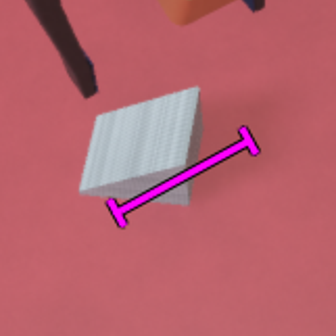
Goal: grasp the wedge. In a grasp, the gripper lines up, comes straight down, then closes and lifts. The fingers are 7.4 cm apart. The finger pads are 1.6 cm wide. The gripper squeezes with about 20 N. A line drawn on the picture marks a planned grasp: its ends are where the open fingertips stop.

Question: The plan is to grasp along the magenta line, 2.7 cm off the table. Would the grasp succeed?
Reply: No.
